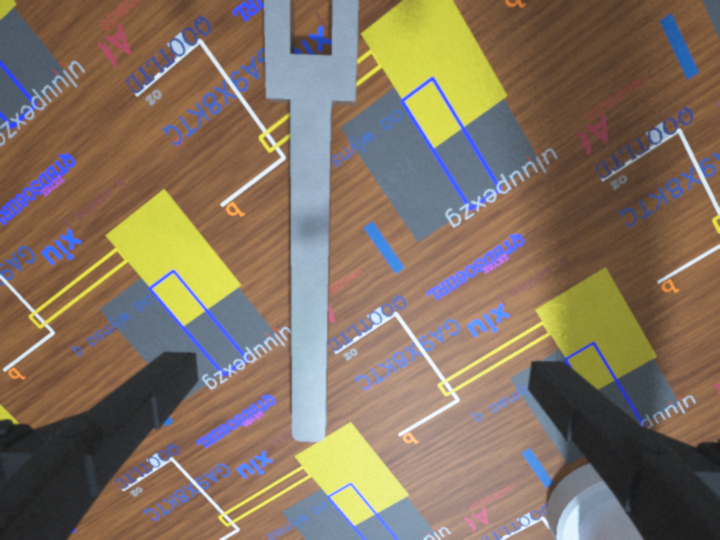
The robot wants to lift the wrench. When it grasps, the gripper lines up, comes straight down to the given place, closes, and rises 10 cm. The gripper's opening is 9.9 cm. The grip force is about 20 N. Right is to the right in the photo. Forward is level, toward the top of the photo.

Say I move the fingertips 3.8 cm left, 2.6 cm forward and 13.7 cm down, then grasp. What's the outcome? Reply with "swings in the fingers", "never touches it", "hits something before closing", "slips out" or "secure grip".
secure grip

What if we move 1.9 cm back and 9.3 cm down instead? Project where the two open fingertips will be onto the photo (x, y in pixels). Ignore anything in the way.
(273, 316) and (455, 320)

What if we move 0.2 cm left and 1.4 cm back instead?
(197, 409) and (519, 417)
